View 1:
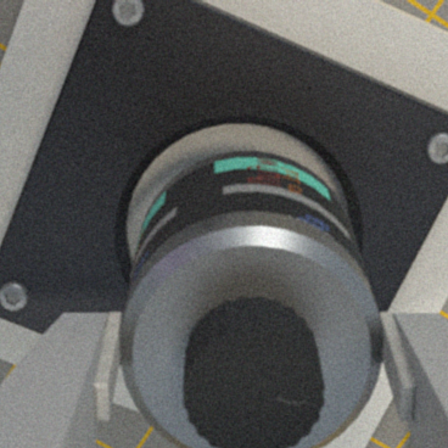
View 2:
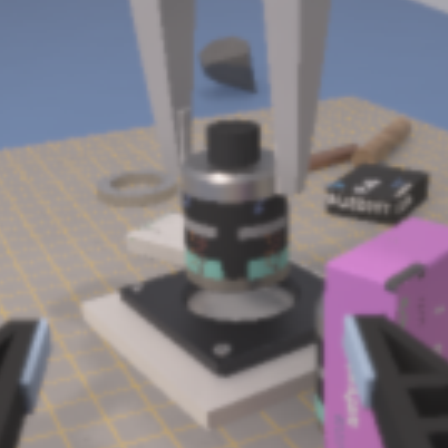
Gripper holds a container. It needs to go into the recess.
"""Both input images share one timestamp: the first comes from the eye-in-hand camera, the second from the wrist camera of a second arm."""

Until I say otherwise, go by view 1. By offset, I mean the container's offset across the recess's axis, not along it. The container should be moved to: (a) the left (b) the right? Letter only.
a
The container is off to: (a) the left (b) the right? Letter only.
b
